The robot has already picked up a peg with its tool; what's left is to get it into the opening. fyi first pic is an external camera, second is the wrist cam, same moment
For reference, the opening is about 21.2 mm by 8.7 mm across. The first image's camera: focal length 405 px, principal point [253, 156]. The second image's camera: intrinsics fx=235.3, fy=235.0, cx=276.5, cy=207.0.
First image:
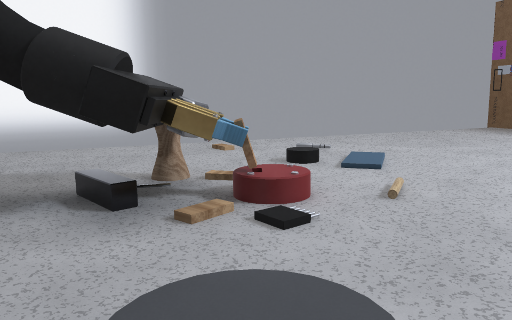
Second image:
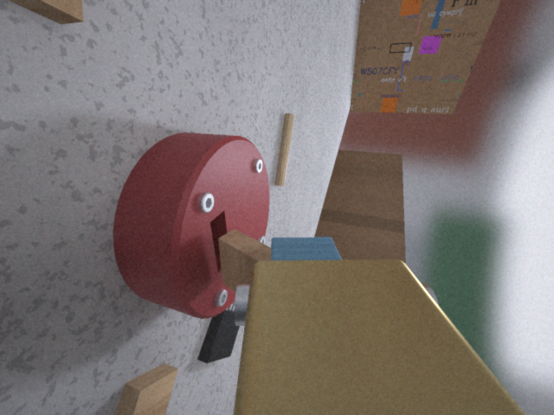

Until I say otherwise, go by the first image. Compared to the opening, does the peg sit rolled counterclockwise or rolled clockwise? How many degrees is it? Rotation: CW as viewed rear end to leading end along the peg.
clockwise, 0.6°
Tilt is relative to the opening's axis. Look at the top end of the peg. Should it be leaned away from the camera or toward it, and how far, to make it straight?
Away from the camera, 3.1 degrees
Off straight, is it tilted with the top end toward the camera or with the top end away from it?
Top toward
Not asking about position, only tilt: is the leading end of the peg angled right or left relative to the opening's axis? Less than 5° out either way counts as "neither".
right
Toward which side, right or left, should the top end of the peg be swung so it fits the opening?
right
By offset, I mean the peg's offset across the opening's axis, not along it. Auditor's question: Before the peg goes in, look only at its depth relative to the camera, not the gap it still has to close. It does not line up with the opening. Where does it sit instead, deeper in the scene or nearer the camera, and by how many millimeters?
Nearer the camera, 3 mm
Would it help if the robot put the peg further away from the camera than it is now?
Yes
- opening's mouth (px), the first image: [257, 170]
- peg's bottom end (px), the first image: [253, 165]
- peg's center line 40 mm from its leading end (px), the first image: [239, 123]
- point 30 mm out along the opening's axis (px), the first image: [256, 137]
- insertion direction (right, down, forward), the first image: [0.01, 0.99, 0.14]
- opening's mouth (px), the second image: [221, 242]
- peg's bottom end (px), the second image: [228, 257]
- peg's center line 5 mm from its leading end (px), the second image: [239, 263]
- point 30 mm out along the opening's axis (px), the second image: [304, 260]
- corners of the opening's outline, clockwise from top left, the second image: [209, 222], [224, 210], [230, 258], [218, 273]
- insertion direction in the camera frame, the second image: [-0.94, -0.15, 0.30]
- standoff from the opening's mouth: 5 mm
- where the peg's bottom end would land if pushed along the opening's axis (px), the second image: [216, 254]
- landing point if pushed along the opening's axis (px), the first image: [253, 170]
